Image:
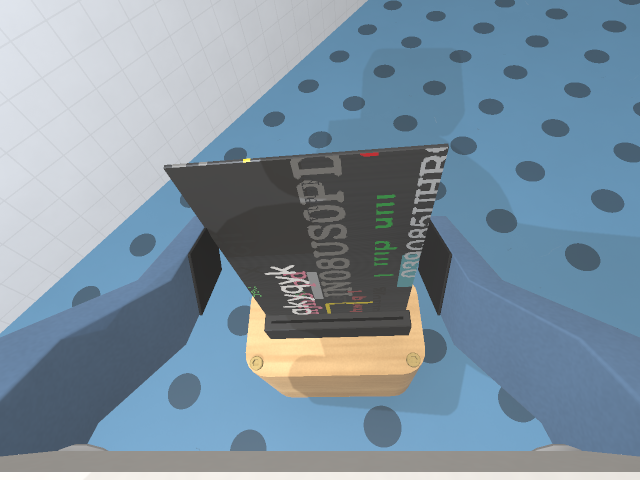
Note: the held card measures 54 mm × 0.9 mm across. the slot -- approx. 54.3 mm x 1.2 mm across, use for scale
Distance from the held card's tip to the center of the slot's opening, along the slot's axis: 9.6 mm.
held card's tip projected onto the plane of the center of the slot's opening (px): (336, 320)
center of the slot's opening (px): (336, 320)

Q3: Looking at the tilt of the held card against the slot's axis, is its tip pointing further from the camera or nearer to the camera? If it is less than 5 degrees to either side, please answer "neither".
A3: neither

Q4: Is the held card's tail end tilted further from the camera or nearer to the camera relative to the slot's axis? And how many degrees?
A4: 0.0 degrees

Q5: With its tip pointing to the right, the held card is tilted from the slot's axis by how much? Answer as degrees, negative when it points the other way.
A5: 0.0
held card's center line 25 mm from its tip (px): (329, 286)
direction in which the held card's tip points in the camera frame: [0.11, 0.51, 0.85]
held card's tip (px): (334, 312)
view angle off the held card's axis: 20.0 degrees

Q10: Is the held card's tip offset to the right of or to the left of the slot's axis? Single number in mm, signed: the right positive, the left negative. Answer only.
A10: 0

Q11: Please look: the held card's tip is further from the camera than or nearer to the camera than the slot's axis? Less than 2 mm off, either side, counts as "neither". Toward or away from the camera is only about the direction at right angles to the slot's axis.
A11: neither
